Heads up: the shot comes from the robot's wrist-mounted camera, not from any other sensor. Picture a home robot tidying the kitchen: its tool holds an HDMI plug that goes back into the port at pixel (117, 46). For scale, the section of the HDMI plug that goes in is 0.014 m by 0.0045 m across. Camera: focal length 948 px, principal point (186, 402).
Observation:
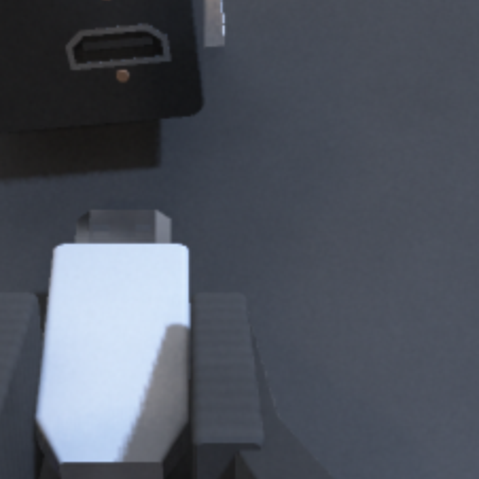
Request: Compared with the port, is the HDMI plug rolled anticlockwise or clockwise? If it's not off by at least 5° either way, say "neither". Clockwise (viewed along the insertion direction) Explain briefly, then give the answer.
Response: Across its tip, its midline runs from (77, 220) to (170, 220)
Matched to the port, that would run from (78, 224) to (170, 216)
So it's rolled about 7° clockwise
Answer: Clockwise
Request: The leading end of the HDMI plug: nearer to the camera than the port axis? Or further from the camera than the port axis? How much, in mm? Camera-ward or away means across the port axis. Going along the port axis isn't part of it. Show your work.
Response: Tip at (124, 220), port at (117, 46)
Gap along the axis ≈ 27.8 mm
Pushed straight in, it lands at (132, 104)
Its miss has a component of 55.3 px further from the camera
Scale that way ≈ 5.25 px/mm
Offset = 55.3 / 5.25 = 10.5 mm
Answer: Further, 10.5 mm
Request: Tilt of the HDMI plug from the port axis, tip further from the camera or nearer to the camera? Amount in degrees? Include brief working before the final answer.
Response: Tip at (124, 220)
30 mm back along its center line: (116, 371)
If it were straight, that would be at (112, 379)
The difference has a component of 7.5 px nearer to the camera
At about 4.56 px/mm, that's 7.5 / 4.56 = 1.6 mm
Its tail end leans asin(1.6 / 30) = 3° that way, so its tip points further from the camera
Answer: Further, 3°
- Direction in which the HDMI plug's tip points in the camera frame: [-0.01, -0.78, 0.62]
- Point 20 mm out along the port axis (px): (109, 128)
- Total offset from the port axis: 11.0 mm
